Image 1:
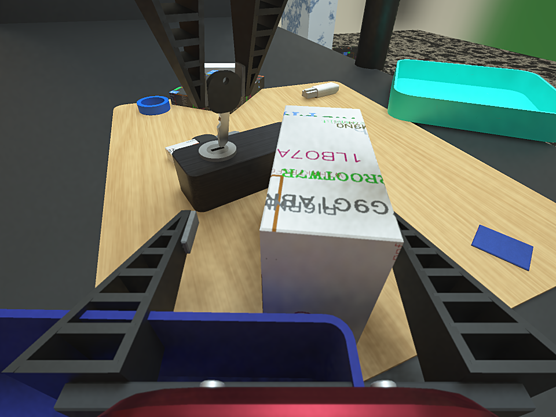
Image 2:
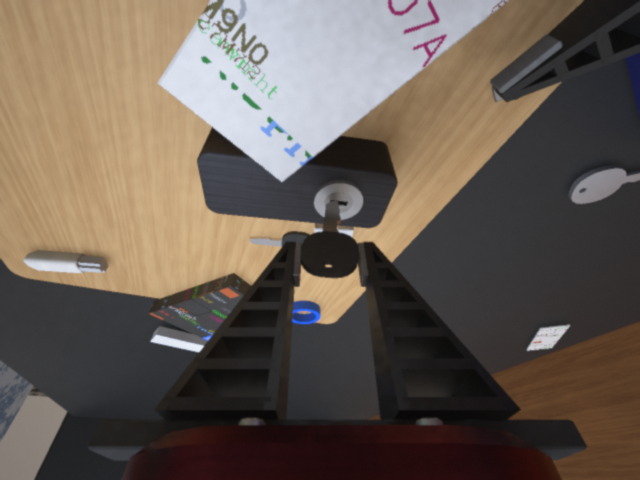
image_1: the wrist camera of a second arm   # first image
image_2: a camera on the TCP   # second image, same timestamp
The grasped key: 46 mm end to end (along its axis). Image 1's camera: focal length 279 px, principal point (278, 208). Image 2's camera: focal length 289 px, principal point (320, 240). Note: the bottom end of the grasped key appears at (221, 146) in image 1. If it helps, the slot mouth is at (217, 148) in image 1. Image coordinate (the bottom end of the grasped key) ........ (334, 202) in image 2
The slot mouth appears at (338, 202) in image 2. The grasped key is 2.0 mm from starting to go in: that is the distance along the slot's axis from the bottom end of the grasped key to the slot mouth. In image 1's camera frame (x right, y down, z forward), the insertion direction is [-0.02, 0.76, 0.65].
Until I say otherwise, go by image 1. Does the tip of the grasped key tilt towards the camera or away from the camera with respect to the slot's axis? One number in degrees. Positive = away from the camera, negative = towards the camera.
2
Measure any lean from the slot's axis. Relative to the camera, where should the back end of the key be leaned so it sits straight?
Away from the camera
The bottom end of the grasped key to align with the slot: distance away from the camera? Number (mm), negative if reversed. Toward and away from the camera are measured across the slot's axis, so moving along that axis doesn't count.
0.7
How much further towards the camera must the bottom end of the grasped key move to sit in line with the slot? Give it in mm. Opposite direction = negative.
-0.7
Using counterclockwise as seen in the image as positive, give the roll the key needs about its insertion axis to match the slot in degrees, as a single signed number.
-8
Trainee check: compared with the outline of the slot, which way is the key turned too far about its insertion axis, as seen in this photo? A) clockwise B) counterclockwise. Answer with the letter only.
B
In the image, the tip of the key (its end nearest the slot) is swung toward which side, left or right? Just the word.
left
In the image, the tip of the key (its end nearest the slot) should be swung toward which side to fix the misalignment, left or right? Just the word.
right
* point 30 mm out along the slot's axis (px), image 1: (211, 103)
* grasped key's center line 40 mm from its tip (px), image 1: (224, 83)
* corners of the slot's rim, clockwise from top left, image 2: (330, 199), (348, 201), (346, 206), (329, 204)
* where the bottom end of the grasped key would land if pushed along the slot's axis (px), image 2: (334, 199)
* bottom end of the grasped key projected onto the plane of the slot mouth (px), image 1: (221, 149)
